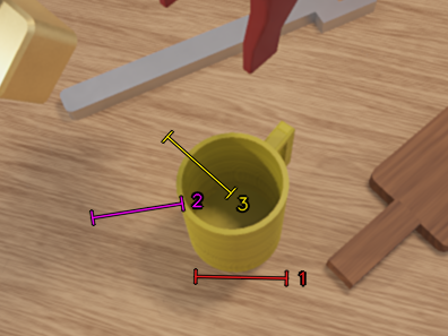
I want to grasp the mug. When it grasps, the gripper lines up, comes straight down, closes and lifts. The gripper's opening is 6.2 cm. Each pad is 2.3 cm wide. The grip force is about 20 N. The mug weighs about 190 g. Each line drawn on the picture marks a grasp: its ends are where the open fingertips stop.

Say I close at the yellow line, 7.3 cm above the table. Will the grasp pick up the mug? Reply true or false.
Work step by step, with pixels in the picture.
Open fingertips: (167, 136) and (231, 193)
Way in: clear.
The fingers overlap it by 1.2 cm from their tips.
Width at the pads: 0.6 cm
Once gripped, the pads press on it about 10° from head-on.
Weight: about 190 g
Center of mass: (239, 203), 3.4 cm horizontally from the middle of where it's gripped
The pads can hold that.
Answer: true
